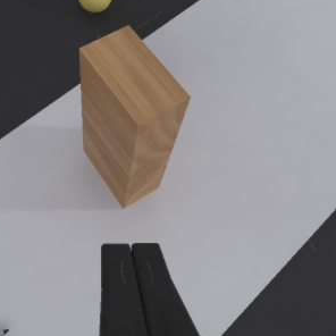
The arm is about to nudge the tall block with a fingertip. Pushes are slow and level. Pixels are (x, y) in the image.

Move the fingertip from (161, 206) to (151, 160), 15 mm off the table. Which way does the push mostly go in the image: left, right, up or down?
up

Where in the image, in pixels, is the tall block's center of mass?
(125, 129)

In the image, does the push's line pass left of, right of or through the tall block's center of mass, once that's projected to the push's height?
Right of it

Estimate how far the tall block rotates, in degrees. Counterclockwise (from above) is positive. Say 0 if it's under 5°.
30
